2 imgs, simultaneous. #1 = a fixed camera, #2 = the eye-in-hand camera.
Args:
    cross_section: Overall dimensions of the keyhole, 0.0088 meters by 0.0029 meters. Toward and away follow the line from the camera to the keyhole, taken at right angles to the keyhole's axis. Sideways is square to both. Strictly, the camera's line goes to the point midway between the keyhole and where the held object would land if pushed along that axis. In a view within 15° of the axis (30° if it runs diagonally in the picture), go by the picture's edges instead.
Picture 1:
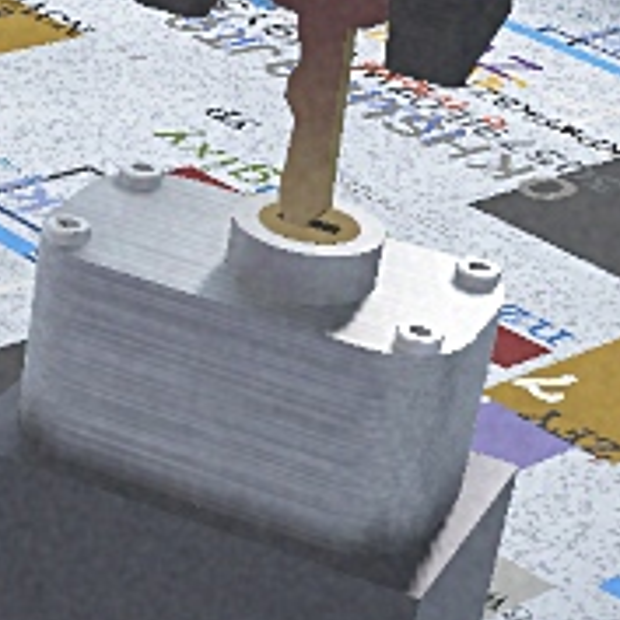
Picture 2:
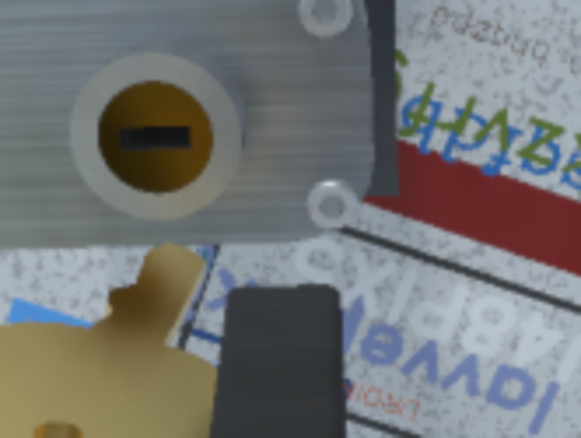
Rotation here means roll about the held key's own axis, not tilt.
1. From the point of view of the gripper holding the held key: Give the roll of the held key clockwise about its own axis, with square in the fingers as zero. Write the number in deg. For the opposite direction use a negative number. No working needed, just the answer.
13
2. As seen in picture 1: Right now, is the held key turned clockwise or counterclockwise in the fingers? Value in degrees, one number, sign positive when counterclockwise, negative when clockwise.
-13
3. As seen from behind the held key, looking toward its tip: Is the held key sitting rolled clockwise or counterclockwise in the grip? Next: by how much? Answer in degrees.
Clockwise, 13 degrees
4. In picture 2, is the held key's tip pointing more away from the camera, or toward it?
Away
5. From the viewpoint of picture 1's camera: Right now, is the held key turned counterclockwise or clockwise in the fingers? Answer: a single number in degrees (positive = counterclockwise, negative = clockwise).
-13
